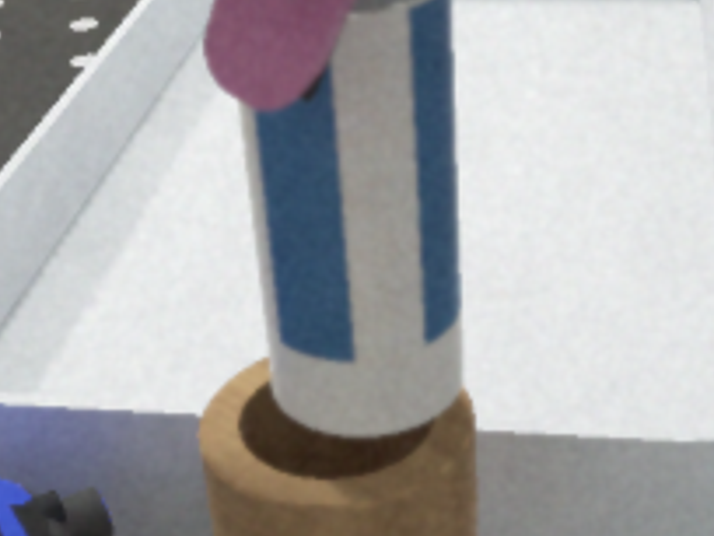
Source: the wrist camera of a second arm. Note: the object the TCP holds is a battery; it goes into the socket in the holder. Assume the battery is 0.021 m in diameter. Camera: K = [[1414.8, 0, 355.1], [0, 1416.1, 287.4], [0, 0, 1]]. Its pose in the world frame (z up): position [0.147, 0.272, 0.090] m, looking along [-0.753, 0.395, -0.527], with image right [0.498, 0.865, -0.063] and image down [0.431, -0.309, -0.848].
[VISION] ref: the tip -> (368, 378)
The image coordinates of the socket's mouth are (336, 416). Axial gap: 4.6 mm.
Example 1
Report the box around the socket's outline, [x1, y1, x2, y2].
[238, 359, 434, 479]
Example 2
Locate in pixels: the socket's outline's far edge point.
(332, 360)
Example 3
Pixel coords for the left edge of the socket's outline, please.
(238, 424)
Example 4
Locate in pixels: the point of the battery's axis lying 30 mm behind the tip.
(349, 131)
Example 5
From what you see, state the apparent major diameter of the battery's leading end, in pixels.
191 px
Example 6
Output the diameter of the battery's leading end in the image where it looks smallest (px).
113 px
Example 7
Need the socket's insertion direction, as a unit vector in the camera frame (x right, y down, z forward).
[0.06, 0.85, 0.53]
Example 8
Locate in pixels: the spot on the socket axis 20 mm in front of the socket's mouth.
(322, 261)
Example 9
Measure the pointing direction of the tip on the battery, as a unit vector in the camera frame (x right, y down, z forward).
[0.07, 0.84, 0.54]
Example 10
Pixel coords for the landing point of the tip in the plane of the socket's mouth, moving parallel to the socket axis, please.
(370, 412)
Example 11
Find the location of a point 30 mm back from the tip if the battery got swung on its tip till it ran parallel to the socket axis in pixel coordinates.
(350, 130)
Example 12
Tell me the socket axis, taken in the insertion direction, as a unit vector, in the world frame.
[0.00, 0.00, -1.00]
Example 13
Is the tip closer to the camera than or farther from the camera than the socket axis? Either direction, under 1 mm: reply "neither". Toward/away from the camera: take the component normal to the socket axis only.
neither
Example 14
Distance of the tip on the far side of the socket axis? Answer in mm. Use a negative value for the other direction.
+0.1
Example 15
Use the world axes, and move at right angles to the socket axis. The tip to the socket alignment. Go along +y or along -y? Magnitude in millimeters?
-y, 3.4 mm
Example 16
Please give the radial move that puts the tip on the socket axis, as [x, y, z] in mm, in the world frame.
[-1.7, -3.4, 0.0]
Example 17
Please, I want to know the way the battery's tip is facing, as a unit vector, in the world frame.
[-0.01, 0.01, -1.00]
